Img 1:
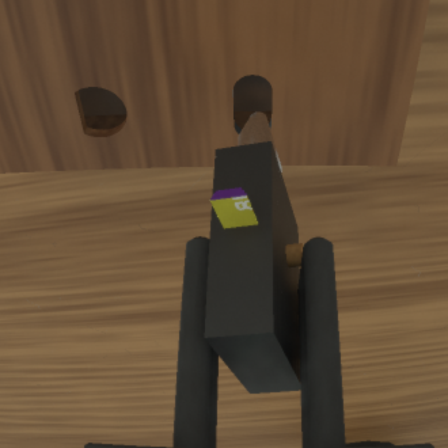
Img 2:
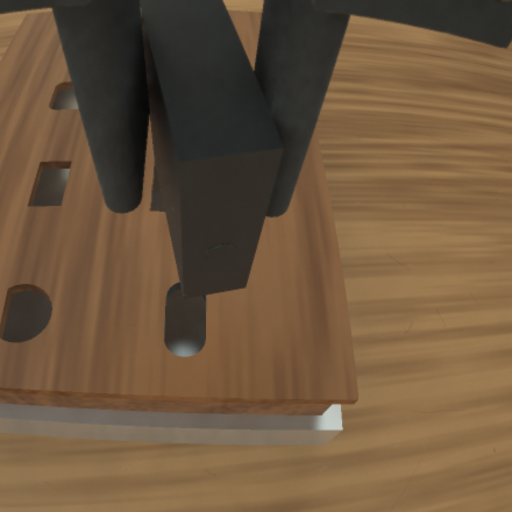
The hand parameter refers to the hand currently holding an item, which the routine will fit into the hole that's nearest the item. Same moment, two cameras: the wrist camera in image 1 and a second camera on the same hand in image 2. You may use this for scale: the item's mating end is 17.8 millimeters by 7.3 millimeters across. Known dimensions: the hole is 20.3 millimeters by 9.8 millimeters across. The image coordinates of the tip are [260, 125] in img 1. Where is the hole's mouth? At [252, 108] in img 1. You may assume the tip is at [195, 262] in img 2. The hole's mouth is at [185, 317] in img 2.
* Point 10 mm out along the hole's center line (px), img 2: [186, 296]

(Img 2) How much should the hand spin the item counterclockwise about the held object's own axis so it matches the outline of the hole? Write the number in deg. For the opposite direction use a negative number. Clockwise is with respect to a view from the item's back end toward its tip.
-13
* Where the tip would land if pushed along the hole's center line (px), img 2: [193, 296]

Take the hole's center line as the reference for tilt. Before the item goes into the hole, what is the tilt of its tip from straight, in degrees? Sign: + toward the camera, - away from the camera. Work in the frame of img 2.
-9°

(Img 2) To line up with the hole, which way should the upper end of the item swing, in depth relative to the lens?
Away from the lens
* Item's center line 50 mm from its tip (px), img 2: [200, 101]
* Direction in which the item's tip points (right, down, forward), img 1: [-0.01, -0.85, 0.53]

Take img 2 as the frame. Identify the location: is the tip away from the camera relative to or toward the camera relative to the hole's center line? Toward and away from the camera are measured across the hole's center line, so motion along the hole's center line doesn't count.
Away

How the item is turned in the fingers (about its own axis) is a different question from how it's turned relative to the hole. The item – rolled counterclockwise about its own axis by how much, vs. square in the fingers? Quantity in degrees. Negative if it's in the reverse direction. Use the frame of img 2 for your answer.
13
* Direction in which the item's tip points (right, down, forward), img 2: [0.00, 0.29, 0.96]
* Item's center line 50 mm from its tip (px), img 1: [260, 328]
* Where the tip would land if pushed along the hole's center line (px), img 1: [259, 89]

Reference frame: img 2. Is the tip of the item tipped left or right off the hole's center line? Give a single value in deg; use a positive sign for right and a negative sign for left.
1
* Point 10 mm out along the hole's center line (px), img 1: [252, 132]
